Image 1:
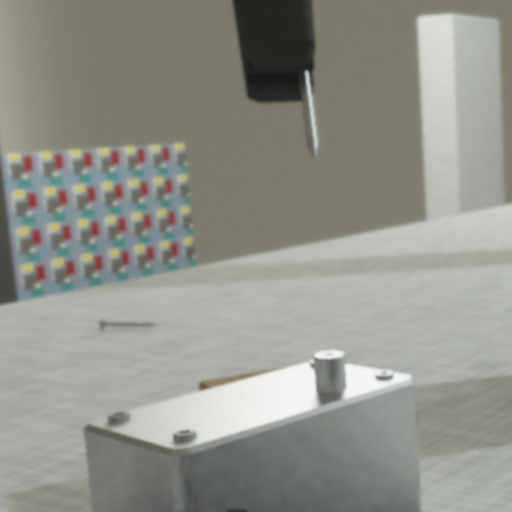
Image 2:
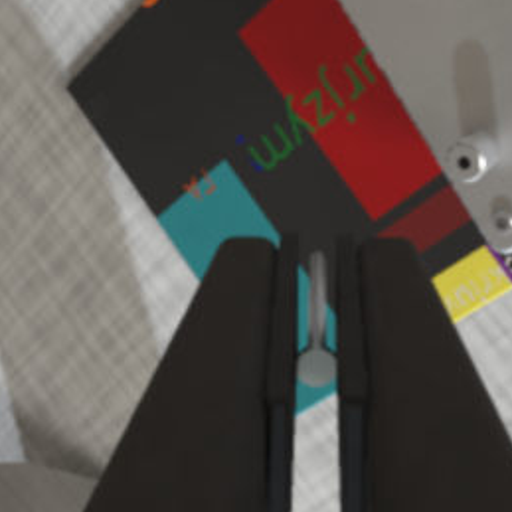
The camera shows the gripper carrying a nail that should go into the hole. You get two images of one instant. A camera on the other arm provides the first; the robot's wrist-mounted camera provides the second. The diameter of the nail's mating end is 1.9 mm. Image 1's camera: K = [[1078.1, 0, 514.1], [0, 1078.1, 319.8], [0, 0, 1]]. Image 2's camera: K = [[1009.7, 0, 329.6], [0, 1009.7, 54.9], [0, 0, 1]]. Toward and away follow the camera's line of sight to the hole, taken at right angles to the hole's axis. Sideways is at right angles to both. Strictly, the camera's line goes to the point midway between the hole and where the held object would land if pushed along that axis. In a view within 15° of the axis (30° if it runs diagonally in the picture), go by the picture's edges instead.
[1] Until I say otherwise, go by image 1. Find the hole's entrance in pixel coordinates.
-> [329, 354]
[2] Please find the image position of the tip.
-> [314, 160]
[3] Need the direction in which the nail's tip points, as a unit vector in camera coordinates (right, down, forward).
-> [0.17, 0.94, -0.31]
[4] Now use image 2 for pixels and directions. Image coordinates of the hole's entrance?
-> [463, 163]
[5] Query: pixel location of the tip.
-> [317, 250]
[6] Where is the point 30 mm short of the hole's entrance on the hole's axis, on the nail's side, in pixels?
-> [375, 235]
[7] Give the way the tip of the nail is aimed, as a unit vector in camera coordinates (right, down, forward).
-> [-0.01, -0.25, 0.97]
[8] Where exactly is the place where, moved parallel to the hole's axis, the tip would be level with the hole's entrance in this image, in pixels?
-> [443, 154]
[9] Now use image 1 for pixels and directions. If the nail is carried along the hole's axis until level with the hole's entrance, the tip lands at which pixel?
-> [326, 358]
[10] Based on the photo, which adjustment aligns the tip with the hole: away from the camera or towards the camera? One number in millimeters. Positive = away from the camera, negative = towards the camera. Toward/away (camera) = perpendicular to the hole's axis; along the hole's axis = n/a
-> 4
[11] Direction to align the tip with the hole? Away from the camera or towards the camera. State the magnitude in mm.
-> 4 mm away
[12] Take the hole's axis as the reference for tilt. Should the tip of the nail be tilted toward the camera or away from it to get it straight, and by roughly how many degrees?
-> Away from the camera, 30°
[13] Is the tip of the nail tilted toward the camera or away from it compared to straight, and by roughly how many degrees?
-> Toward the camera, 30°
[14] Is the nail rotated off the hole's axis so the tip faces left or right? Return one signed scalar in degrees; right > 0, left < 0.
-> 3
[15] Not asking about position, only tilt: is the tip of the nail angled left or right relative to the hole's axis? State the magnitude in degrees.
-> 3 deg right
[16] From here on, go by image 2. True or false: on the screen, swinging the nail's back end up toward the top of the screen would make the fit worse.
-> False
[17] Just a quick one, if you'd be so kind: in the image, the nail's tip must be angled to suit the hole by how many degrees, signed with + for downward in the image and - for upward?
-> +20°
